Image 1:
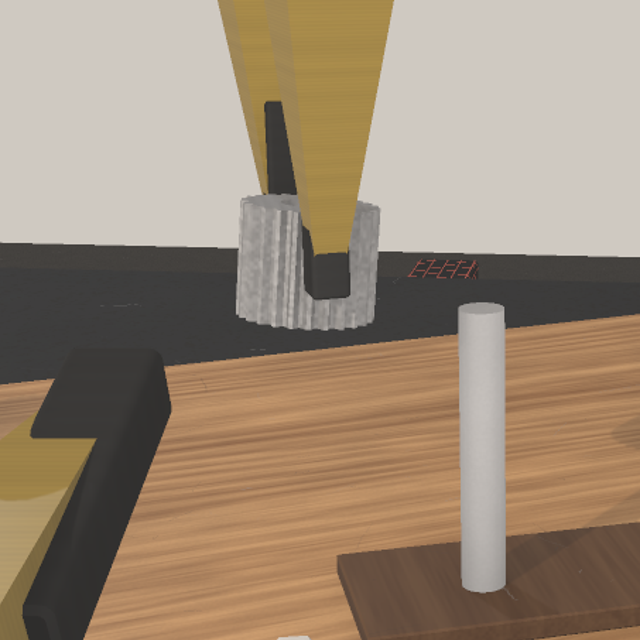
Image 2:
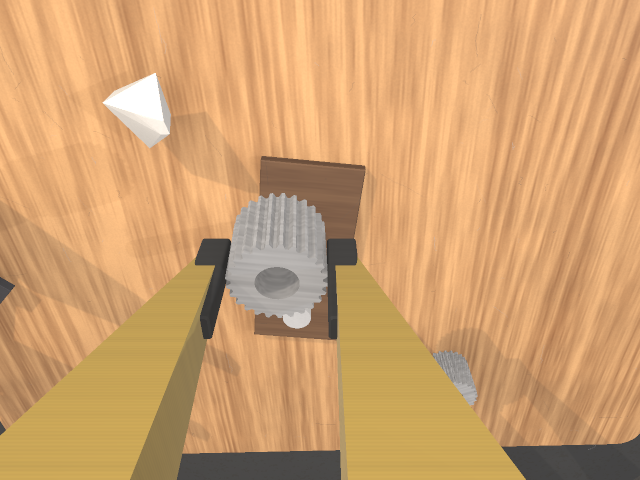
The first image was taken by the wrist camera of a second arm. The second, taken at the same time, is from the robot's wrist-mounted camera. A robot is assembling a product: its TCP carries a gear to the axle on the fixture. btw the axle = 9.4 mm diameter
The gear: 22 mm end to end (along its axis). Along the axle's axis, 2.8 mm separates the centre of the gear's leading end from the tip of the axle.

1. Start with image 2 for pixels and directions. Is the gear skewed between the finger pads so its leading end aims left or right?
Left
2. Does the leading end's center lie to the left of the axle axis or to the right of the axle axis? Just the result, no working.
Left
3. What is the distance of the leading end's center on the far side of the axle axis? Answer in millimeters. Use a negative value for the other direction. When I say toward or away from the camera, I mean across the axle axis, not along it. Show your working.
Image 2: leading end at [279, 230], axle at [296, 318]
Image 1: leading end at [305, 315], axle at [481, 308]
Let g be the gap along the axis, d the offset away from image 2's camera, and s the offset to the right in image 2
s ≈ -7.5 mm
In image 2 it looks -24.7 mm out along the axis: 0.69 g + 0.73 d + 0.02 s = -24.7
In image 1 it looks -33.8 mm across the axis (right is positive): 0.97 d - 0.22 s = -33.8
Solving: g = 3.1 mm, d = -36.5 mm
=> -36.5
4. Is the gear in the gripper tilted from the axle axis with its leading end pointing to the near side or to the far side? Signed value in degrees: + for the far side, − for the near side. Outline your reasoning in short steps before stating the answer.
Leading end at [279, 230]
20 mm back along its center line: [277, 279]
If it were straight, that would be at [274, 273]
The difference has a component of 5.8 px to the far side
At about 3.08 px/mm, that's 5.8 / 3.08 = 1.9 mm
Its tail end leans asin(1.9 / 20) = 5° that way, so its leading end points to the near side
=> -5
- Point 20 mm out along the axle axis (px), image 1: [480, 211]
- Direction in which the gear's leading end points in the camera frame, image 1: [-0.09, 0.97, 0.20]
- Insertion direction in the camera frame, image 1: [-0.01, 0.96, 0.27]
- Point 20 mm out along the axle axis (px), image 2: [294, 364]
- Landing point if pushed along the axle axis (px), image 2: [280, 225]
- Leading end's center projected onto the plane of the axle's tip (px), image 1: [305, 329]
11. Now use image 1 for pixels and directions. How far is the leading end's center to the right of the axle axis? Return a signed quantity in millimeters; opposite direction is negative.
-34.6
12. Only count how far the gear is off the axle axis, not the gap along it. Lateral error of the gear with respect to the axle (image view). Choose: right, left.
Left
